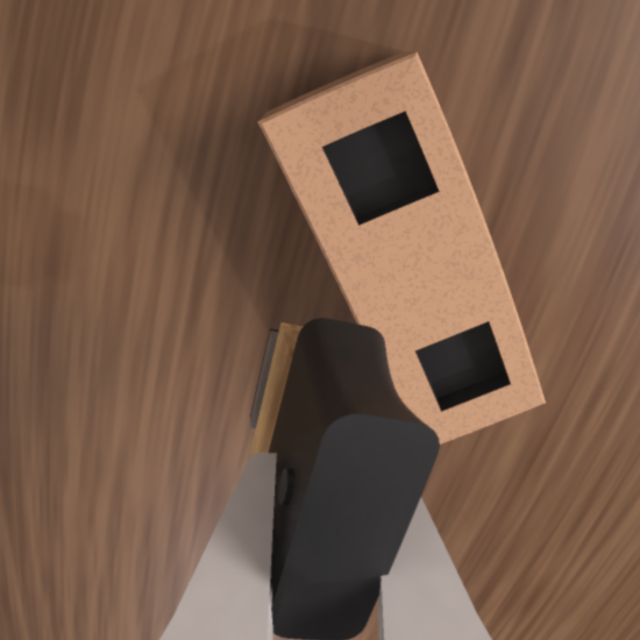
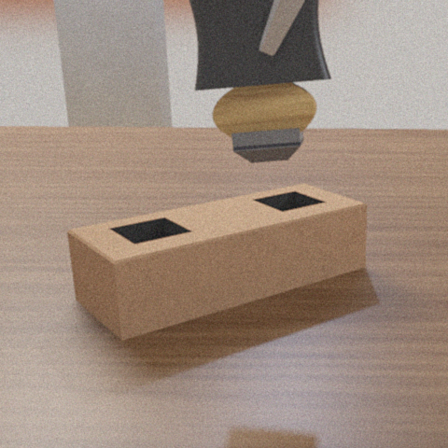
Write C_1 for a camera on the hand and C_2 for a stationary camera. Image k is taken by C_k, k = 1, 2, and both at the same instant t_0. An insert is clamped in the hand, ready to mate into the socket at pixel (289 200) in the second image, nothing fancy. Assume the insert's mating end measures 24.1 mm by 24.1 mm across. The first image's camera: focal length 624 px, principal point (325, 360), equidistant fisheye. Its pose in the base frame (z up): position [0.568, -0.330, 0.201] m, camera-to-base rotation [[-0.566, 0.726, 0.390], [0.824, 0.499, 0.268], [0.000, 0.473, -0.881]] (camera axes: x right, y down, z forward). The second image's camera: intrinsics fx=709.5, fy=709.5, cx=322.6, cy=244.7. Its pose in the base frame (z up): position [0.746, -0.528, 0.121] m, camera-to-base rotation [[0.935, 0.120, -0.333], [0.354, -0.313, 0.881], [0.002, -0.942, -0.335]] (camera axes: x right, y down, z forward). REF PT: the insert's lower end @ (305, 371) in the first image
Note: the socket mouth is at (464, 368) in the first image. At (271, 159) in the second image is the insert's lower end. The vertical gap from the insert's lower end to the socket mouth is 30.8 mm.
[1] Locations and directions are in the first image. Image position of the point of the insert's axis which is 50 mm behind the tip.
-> (333, 488)

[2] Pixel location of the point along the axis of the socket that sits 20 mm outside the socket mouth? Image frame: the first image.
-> (477, 401)

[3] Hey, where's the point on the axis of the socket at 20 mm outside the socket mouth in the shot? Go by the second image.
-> (288, 157)

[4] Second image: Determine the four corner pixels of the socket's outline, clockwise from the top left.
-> (251, 199), (294, 190), (327, 202), (282, 212)

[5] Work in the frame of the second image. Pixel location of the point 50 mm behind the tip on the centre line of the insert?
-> (257, 20)

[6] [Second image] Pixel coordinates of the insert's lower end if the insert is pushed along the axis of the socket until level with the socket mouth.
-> (273, 237)

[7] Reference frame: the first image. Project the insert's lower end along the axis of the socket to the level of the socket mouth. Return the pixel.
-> (308, 321)

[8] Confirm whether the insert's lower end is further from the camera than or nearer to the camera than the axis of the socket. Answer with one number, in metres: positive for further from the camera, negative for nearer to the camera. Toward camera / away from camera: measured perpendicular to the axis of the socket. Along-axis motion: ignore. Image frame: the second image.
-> -0.051

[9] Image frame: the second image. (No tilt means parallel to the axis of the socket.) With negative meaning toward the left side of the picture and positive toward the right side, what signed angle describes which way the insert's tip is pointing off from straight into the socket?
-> +4°

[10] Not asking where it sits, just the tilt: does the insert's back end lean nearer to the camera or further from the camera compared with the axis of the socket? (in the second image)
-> further

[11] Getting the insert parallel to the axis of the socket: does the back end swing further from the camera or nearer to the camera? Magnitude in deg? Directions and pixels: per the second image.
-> nearer, 7 degrees

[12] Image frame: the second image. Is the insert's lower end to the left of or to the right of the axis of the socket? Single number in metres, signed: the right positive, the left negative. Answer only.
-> -0.007

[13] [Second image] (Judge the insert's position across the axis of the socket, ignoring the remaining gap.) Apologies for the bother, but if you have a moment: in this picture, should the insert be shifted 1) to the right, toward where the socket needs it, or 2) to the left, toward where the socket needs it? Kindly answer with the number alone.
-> 1

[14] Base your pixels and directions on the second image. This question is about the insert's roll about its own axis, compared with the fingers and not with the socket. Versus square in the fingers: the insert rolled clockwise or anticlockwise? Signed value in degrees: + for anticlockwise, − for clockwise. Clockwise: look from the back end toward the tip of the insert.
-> -15

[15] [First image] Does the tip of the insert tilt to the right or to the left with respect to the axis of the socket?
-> left

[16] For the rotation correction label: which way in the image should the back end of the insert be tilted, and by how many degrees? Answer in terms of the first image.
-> Left, 8°
